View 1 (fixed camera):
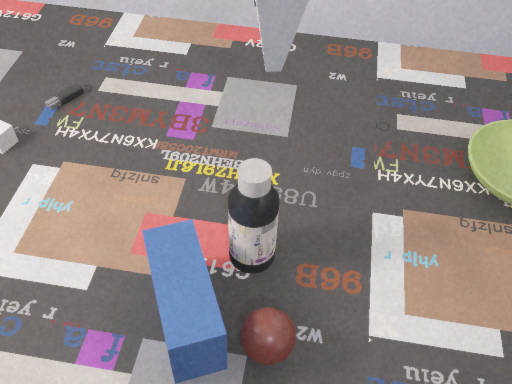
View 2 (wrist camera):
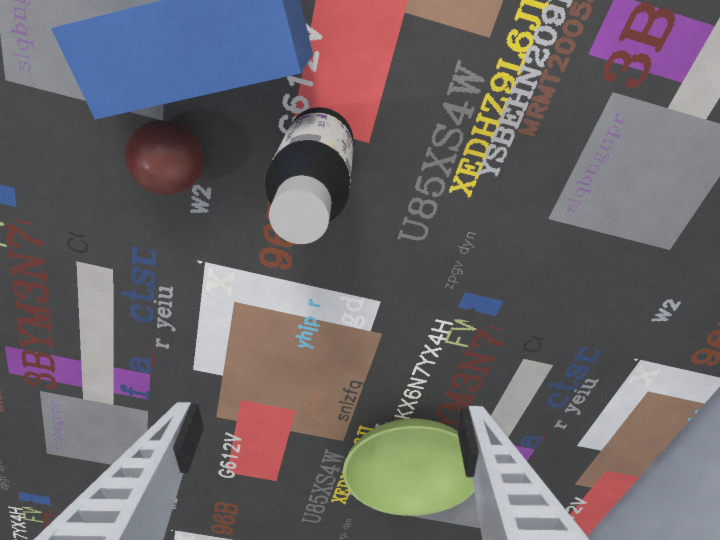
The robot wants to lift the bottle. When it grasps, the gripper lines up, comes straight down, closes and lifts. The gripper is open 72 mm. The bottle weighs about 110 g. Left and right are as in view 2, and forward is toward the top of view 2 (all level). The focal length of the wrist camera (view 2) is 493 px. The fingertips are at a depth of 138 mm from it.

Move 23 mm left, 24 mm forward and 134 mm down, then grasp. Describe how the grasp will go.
It slips out as the fingers close.

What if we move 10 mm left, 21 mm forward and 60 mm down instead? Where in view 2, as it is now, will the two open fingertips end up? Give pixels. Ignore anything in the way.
(213, 247) and (411, 248)

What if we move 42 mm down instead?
(235, 324) and (440, 326)

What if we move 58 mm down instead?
(246, 297) and (435, 298)

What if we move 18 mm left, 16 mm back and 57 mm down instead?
(203, 333) and (385, 335)
